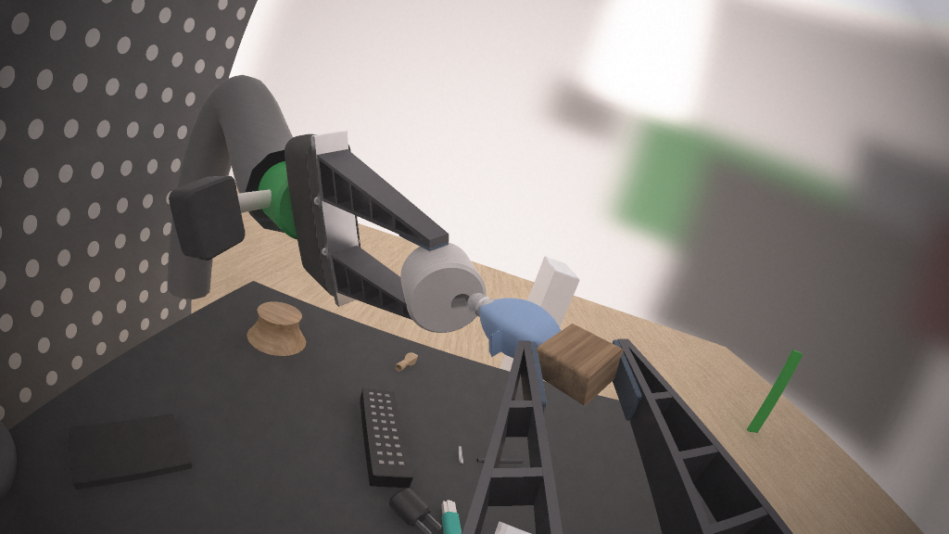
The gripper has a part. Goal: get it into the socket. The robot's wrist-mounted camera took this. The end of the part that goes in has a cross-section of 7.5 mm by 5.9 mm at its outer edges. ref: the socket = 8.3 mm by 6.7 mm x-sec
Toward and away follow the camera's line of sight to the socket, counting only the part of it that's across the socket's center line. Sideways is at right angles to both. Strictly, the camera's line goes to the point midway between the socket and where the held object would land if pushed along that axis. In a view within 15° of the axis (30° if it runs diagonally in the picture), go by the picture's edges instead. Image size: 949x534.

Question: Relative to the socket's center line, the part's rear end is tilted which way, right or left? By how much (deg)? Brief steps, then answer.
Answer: Tip at [473, 301]
50 mm back along its center line: [589, 368]
If it were straight, that would be at [528, 401]
The difference has a component of 72.2 px right
At about 3.79 px/mm, that's 72.2 / 3.79 = 19.1 mm
Its rear end leans asin(19.1 / 50) = 22° that way, so its tip points left
Answer: 22° right
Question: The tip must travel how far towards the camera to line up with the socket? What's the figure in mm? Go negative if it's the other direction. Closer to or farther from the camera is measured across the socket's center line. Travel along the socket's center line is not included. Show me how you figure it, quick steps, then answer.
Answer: Tip at [473, 301], socket at [461, 302]
Gap along the axis ≈ 13.0 mm
Pushed straight in, it lands at [464, 283]
Its miss has a component of 15.6 px closer to the camera
Scale that way ≈ 2.14 px/mm
Offset = 15.6 / 2.14 = 7.3 mm
Answer: -7.3
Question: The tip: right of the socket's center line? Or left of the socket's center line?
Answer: right
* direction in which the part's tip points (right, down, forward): [-0.64, -0.32, 0.70]
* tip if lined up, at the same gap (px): [470, 321]
